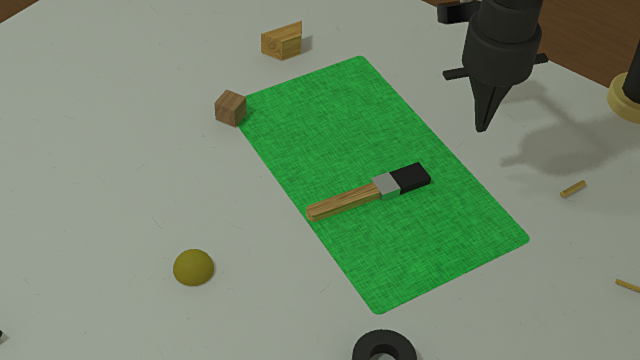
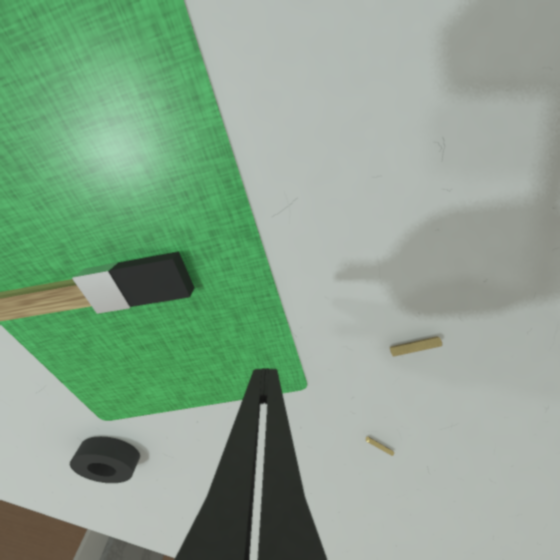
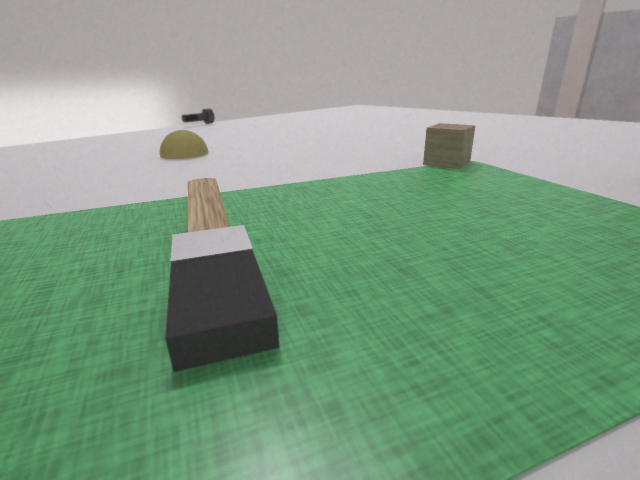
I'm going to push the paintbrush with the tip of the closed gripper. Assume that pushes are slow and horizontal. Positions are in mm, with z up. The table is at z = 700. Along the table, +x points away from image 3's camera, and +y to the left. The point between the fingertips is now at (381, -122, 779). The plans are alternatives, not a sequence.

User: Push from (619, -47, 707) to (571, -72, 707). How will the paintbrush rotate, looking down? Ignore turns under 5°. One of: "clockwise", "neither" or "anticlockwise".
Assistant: neither

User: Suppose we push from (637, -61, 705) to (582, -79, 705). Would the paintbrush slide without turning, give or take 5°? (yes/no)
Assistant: yes

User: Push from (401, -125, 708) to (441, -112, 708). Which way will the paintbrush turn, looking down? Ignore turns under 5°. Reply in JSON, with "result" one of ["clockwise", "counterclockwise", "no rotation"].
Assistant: {"result": "no rotation"}
